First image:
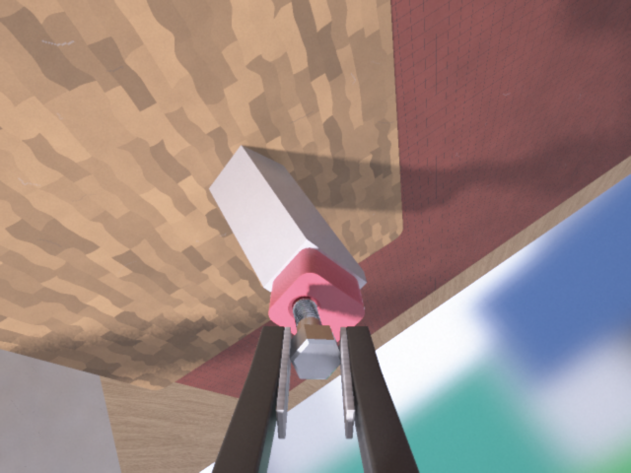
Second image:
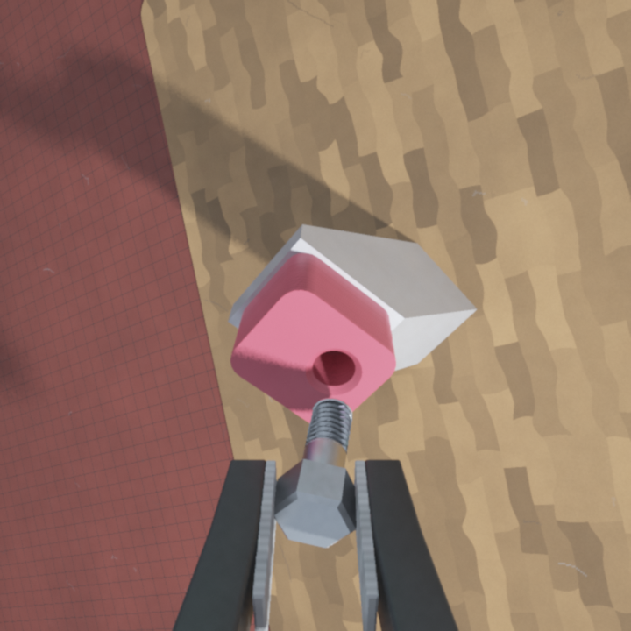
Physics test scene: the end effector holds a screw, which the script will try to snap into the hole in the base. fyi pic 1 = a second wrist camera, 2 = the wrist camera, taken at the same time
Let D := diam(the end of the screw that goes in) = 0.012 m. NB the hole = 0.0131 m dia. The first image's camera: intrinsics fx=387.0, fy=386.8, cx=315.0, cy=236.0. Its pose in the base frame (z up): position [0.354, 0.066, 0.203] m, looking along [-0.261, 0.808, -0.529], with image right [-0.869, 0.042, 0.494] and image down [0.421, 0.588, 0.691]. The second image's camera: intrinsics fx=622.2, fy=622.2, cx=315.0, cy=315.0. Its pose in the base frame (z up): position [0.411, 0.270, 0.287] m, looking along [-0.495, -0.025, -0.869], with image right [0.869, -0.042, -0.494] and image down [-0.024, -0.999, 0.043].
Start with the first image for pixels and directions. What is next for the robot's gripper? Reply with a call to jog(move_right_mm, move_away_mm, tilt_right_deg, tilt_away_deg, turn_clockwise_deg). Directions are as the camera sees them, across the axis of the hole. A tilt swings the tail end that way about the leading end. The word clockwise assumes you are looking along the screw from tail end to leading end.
jog(-0.1, 7.3, -7, 6, 0)
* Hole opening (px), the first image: [304, 308]
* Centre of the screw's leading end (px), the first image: [304, 308]
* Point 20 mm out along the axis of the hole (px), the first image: [304, 334]
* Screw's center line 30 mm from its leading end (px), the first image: [314, 346]
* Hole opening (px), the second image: [333, 372]
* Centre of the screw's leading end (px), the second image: [332, 411]
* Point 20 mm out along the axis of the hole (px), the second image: [333, 413]
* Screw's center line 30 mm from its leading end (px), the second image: [317, 493]
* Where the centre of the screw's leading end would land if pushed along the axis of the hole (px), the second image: [333, 392]
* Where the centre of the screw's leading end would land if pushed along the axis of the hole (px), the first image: [304, 296]
